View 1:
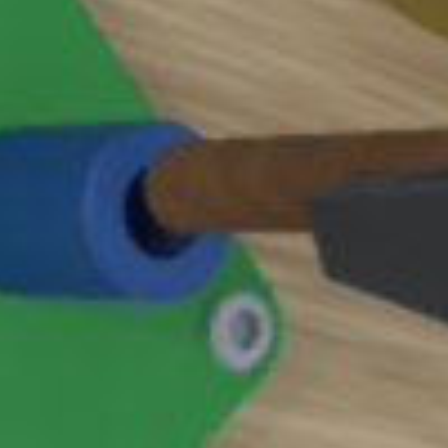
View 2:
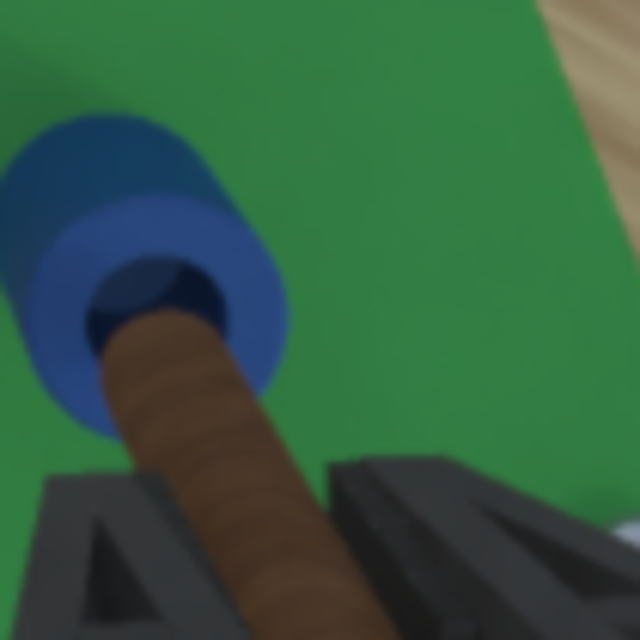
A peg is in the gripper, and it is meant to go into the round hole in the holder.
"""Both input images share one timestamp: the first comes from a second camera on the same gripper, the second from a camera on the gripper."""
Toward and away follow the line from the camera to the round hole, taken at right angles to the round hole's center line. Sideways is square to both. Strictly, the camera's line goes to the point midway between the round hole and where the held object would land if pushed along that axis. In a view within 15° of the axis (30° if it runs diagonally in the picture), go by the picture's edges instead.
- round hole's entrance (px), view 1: (164, 210)
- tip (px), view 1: (183, 186)
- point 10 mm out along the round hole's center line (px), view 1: (259, 209)
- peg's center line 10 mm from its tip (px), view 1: (281, 184)
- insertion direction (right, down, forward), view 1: [-0.69, 0.01, 0.72]
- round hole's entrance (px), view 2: (157, 323)
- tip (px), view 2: (166, 375)
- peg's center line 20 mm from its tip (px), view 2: (246, 530)
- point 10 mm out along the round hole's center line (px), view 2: (193, 390)
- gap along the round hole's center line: 2.8 mm
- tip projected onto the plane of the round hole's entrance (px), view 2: (156, 357)
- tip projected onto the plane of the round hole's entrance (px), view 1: (158, 187)
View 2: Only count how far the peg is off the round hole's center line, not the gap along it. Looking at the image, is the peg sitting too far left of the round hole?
Yes
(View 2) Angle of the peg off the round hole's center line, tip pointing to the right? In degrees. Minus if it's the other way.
0
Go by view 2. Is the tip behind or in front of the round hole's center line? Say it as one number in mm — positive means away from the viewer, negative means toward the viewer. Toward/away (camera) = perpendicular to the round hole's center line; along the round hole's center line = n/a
1.4
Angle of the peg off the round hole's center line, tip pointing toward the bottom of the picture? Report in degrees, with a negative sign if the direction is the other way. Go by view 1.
0
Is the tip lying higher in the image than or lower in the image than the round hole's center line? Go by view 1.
higher
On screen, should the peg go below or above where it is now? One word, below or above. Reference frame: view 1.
below
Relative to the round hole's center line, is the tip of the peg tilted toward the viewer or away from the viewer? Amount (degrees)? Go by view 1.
0°
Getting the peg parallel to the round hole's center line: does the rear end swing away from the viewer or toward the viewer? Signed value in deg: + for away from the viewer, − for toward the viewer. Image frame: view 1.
0
